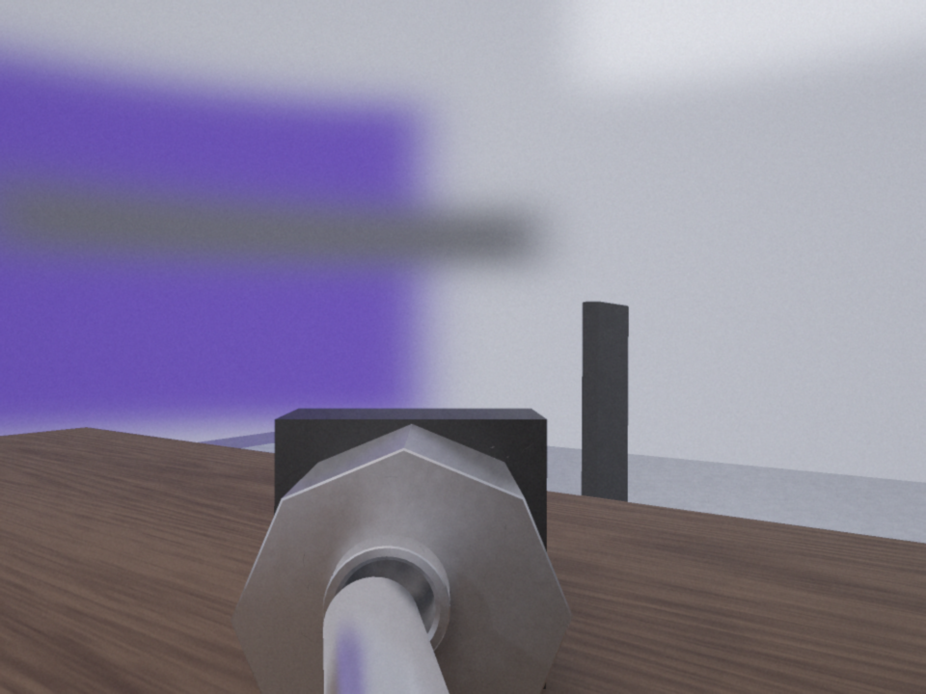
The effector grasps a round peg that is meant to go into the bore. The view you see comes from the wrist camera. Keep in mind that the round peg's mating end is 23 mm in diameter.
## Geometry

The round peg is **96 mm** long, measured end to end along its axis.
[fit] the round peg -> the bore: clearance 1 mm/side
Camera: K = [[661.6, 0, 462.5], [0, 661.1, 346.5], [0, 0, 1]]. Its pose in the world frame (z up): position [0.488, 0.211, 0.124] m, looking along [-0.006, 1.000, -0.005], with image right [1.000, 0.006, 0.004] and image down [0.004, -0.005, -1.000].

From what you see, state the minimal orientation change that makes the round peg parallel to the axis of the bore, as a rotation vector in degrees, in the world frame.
[0, 0, -10]
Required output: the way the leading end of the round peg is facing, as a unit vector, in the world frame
[-0.22, 0.98, 0.00]
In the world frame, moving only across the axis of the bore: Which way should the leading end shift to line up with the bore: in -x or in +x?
+x
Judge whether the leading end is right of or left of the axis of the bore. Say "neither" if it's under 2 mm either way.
Left
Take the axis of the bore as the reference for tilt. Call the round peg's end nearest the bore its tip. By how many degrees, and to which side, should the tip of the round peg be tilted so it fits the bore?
10° to the right
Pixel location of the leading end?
(371, 624)
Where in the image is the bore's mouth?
(386, 610)
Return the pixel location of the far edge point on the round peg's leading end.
(361, 671)
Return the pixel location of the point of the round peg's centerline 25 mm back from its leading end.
(381, 675)
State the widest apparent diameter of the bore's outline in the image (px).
99 px
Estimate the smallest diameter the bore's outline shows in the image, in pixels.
96 px
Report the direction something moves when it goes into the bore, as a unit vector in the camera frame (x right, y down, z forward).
[-0.04, -0.01, 1.00]
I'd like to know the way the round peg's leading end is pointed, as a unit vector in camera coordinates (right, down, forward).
[-0.21, -0.01, 0.98]
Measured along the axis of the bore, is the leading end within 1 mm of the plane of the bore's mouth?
No
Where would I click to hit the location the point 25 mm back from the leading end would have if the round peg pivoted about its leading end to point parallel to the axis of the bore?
(359, 676)
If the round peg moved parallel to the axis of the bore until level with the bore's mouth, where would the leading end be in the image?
(375, 609)
